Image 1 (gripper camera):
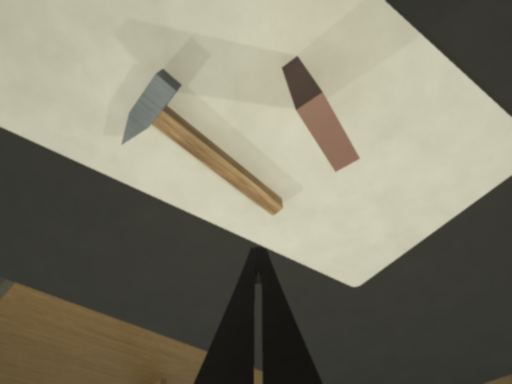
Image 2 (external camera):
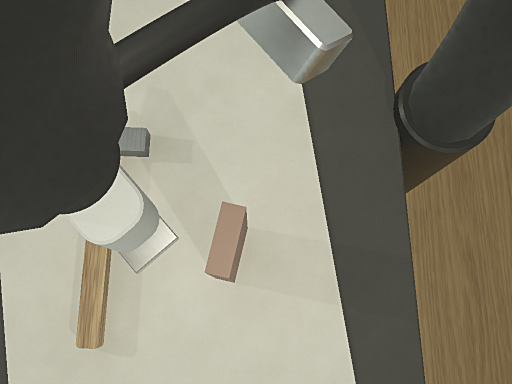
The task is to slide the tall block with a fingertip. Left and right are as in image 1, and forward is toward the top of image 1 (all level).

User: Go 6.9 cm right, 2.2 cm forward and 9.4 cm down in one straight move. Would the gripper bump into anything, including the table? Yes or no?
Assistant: Yes
